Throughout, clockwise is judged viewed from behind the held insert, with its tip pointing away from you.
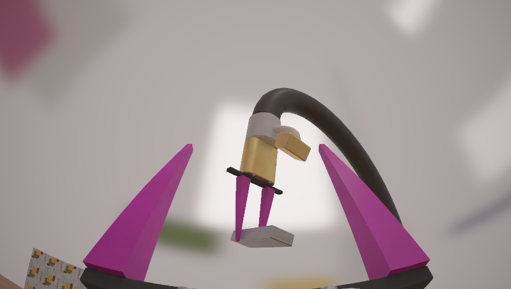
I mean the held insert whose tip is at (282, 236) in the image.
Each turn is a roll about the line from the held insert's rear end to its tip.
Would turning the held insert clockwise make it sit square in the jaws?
Yes
